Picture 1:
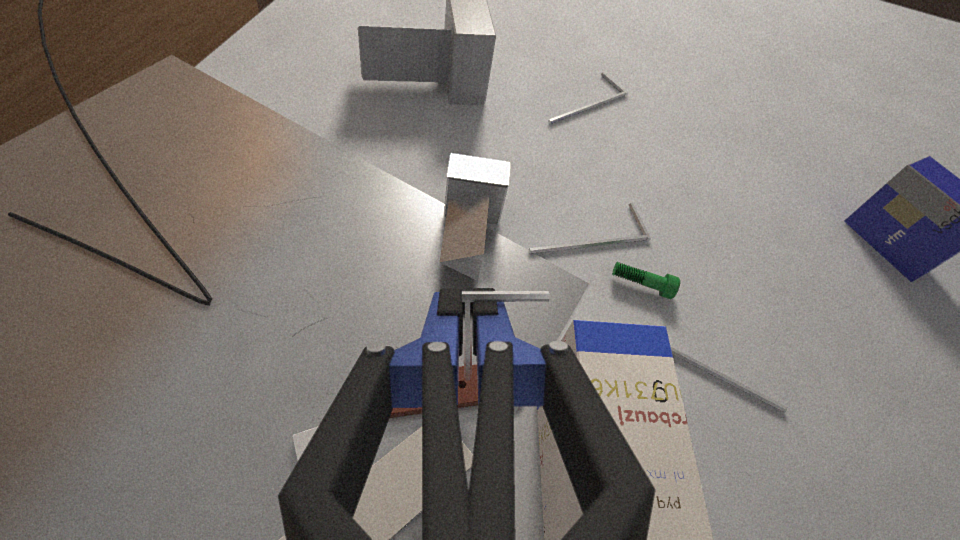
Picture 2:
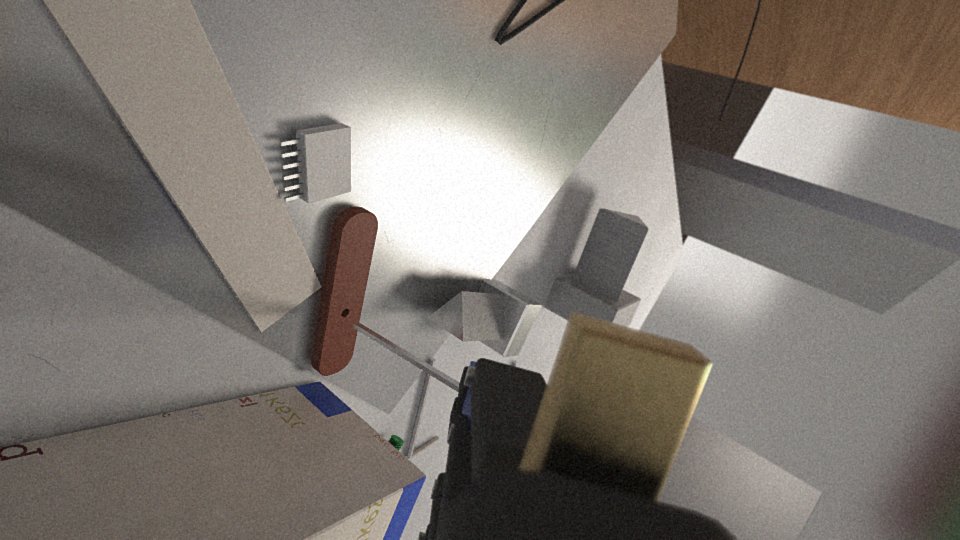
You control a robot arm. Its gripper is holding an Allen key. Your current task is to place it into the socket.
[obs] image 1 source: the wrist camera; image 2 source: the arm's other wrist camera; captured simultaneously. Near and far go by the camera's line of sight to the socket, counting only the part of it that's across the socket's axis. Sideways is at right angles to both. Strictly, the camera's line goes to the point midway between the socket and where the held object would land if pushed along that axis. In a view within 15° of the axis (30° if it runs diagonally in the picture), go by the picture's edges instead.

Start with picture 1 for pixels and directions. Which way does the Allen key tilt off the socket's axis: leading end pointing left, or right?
right
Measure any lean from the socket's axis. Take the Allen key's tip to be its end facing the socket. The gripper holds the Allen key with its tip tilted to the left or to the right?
The tip is tilted to the right.
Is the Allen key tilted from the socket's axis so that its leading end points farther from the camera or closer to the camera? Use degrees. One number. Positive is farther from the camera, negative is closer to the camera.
3.6
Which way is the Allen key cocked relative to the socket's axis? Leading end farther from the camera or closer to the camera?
farther
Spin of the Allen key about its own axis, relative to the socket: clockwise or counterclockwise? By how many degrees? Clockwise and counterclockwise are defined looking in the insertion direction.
Unclear from this view: probably between 36.0° clockwise and 3.0° clockwise. I'd look again from closer, or from another side.
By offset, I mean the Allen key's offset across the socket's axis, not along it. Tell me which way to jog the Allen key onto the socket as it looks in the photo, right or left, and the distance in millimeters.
Left, 1.6 millimeters
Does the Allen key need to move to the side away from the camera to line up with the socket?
No
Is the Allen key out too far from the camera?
Yes
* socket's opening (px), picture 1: (462, 384)
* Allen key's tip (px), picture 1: (467, 377)
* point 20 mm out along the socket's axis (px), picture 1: (466, 366)
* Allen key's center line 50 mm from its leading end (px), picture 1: (467, 326)
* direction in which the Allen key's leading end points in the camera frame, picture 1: [-0.02, 0.53, 0.85]
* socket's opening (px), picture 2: (345, 313)
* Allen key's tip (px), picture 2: (356, 325)
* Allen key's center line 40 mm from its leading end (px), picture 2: (432, 371)
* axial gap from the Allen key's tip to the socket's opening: 6.7 mm
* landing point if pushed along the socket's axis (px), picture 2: (345, 317)
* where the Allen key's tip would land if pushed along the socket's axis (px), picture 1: (466, 383)
